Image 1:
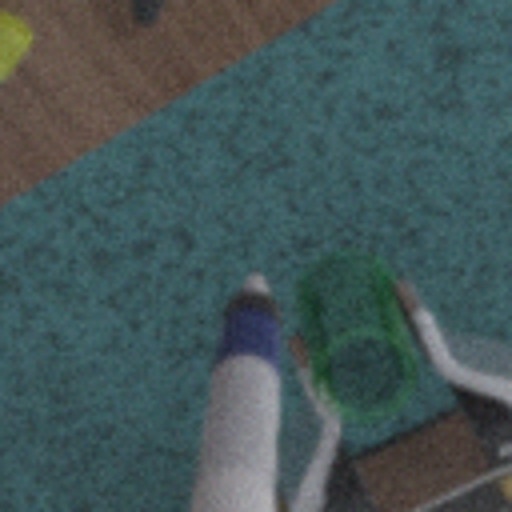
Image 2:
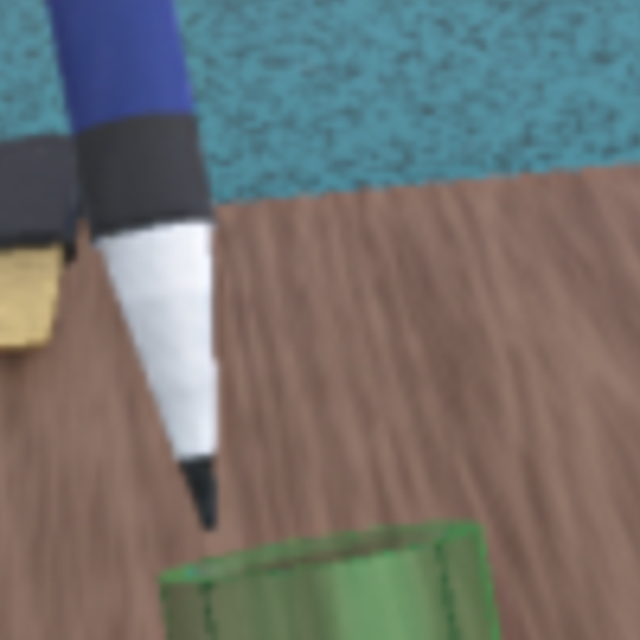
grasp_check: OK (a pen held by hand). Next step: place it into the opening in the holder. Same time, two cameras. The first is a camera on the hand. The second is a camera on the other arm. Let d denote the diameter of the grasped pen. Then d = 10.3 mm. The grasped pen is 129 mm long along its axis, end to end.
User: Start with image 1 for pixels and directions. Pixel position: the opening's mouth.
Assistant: (364, 376)
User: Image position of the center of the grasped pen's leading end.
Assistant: (257, 270)
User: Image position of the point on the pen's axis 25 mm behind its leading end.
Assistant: (251, 319)
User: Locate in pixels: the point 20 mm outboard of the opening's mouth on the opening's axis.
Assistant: (376, 425)
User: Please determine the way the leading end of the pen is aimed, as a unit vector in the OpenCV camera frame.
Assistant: [0.09, -0.34, 0.93]
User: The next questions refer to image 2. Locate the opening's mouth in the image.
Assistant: (319, 550)
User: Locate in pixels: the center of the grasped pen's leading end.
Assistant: (210, 530)
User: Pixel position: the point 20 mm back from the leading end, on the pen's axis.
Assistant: (163, 282)
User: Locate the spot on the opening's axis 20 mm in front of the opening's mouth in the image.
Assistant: (271, 243)
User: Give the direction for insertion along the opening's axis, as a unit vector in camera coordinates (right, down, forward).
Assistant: [0.16, 0.99, -0.04]
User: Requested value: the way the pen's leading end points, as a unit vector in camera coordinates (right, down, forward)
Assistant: [0.19, 0.98, -0.10]
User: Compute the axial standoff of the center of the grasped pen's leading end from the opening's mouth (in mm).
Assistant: 0.2
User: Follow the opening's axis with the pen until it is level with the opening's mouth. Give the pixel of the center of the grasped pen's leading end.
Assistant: (210, 532)
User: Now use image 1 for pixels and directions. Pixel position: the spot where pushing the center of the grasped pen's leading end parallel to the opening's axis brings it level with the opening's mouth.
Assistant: (257, 270)
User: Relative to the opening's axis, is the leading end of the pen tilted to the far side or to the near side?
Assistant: Far side
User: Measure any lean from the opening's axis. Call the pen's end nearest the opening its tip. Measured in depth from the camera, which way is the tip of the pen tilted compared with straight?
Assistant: Away from the camera
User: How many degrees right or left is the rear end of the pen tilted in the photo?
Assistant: 3° left.
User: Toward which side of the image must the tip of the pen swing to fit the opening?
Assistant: Left
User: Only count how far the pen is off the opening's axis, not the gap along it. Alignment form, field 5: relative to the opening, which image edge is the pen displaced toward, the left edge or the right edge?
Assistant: Left edge
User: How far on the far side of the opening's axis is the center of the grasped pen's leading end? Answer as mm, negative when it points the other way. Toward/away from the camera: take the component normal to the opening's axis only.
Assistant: -25.8
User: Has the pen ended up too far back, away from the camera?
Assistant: No
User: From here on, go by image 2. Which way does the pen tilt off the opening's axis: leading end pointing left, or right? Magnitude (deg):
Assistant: 2° right
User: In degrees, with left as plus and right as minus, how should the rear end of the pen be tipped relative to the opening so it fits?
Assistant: -2°
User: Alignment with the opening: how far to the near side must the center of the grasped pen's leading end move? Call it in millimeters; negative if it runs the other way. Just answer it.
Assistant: 30.3
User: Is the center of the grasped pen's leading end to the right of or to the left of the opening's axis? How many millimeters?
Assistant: 7.4 mm left
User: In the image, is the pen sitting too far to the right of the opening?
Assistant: No
